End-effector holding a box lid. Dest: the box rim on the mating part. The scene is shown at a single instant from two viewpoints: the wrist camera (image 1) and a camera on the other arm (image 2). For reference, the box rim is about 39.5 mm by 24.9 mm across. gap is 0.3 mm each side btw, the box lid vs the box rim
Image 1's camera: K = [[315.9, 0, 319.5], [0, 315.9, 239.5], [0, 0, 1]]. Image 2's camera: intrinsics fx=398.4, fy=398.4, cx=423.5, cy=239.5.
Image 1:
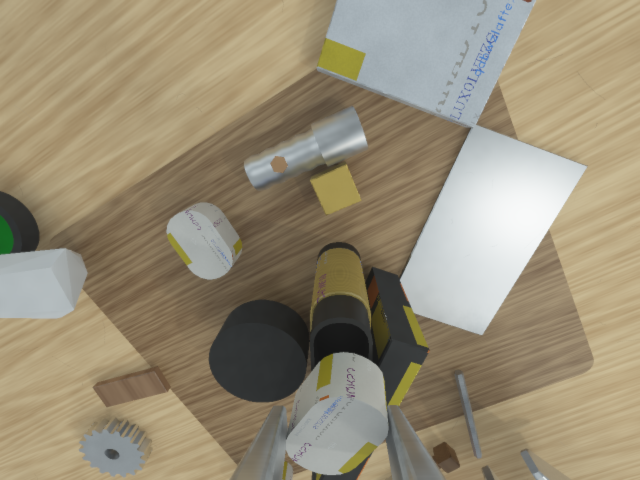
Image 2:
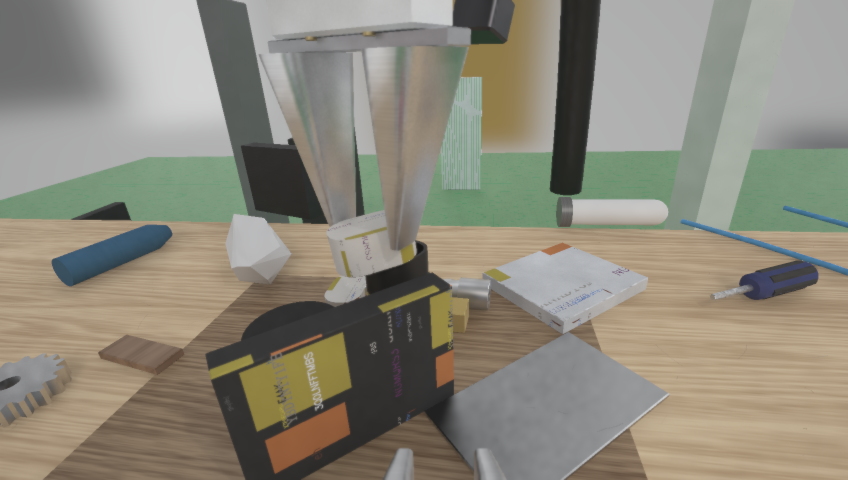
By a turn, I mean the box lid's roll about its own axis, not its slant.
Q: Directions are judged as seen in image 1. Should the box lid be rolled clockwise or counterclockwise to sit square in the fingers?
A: Counterclockwise
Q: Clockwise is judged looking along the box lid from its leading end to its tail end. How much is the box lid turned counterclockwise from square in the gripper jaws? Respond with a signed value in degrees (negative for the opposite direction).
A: 31
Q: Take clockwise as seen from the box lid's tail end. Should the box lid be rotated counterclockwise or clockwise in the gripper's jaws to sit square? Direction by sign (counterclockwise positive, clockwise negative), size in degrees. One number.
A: 31
